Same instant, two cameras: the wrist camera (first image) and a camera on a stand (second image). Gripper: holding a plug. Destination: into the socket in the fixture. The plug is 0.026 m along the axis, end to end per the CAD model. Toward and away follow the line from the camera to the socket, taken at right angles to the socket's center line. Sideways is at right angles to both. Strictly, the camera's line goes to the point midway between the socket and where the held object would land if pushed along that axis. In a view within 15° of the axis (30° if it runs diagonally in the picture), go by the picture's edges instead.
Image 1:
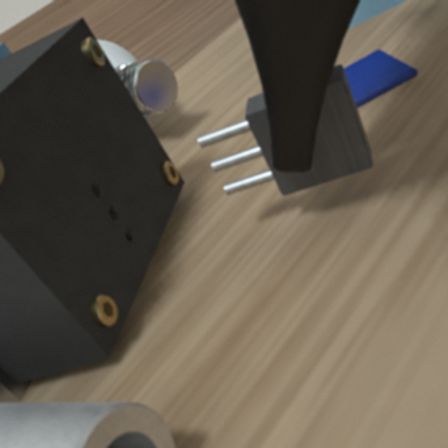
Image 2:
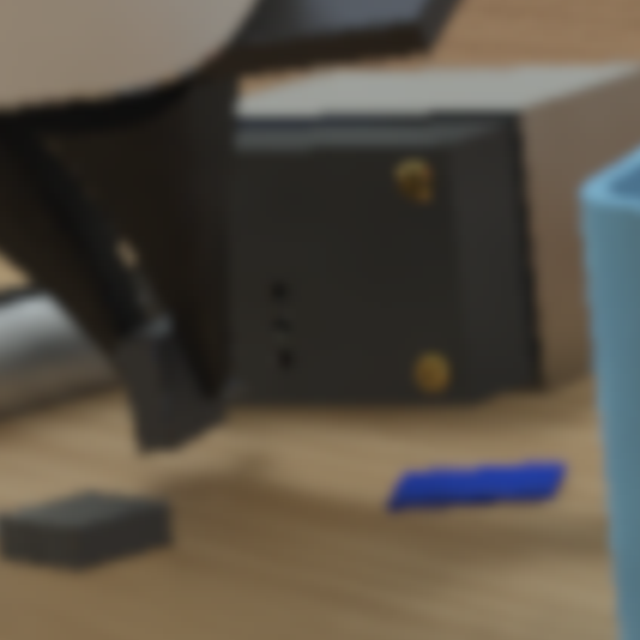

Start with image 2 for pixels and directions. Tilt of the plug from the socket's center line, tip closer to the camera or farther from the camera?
farther
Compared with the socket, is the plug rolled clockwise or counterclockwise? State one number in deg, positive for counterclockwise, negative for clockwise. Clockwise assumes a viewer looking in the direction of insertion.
4
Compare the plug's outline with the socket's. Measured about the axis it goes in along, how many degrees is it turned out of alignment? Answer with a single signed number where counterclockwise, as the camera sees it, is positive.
+4 degrees
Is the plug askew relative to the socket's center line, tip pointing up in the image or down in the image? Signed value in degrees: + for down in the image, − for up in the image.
-4
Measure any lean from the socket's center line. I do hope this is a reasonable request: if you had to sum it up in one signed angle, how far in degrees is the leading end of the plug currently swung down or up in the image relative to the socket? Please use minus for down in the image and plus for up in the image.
+4°
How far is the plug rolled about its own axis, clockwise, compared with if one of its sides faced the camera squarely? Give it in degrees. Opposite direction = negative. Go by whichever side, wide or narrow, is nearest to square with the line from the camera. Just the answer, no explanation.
20
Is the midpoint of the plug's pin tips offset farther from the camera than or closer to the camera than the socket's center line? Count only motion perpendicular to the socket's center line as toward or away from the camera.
closer
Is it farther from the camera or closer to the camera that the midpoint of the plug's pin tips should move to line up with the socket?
farther
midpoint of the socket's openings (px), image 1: (113, 213)
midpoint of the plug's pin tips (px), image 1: (213, 166)
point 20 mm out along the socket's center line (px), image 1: (208, 178)
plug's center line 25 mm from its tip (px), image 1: (350, 119)
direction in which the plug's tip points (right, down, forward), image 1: [-0.93, 0.25, 0.26]
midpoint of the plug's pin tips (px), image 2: (231, 351)
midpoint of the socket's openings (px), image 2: (281, 326)
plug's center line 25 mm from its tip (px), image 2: (149, 395)
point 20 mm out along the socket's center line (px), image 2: (213, 352)
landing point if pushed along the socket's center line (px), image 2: (300, 324)
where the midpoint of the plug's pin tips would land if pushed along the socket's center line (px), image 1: (118, 202)
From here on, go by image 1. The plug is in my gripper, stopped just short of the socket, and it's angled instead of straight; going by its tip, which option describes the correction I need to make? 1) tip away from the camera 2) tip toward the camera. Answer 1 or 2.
1
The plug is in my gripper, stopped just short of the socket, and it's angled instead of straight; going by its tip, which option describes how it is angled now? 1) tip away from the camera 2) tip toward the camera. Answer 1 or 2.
2
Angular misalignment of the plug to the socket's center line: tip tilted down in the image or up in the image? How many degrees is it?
up, 1 degree
